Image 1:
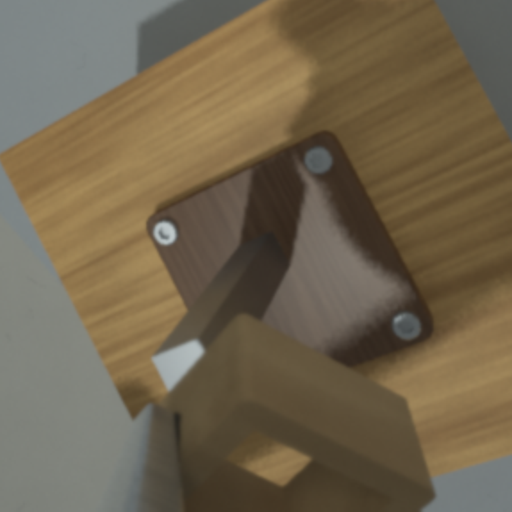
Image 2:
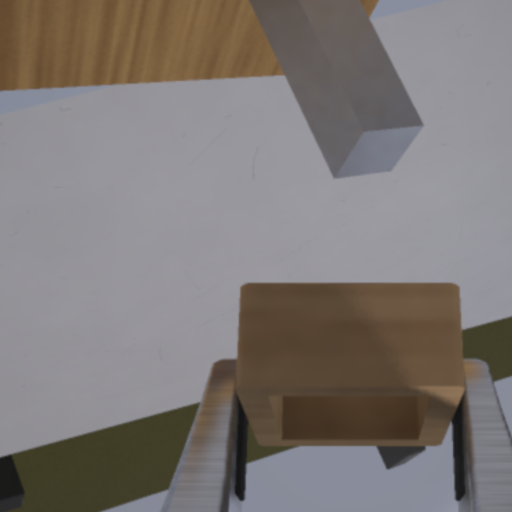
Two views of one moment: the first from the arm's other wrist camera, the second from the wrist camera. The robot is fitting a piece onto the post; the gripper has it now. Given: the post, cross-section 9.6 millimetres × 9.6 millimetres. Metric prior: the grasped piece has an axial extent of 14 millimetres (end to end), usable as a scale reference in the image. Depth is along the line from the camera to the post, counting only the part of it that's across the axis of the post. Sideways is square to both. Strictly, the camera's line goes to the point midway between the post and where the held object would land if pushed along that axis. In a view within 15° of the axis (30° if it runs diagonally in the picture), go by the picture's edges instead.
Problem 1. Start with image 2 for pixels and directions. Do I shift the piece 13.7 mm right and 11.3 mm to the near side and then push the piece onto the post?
Not yet. Swing the piece's rear end 22° right and 11° to the far side, pivoting on its leading end. Twist it 25° clockwise, as seen from its rear end. Then make that move, and slide it straight on.
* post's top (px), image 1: [187, 373]
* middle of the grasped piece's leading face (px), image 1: [266, 417]
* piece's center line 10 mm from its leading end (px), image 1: [272, 483]
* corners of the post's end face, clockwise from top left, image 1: [151, 357], [197, 338], [224, 390], [177, 408]
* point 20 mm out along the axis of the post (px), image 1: [143, 441]
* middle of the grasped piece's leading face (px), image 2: [350, 326]
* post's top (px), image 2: [378, 152]
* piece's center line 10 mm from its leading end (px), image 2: [350, 392]
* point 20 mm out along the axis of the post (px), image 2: [442, 283]
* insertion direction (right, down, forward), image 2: [-0.40, -0.89, 0.20]
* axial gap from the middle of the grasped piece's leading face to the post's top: 16.4 mm
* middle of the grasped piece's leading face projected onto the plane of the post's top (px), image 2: [305, 229]
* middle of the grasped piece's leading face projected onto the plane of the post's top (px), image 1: [288, 362]
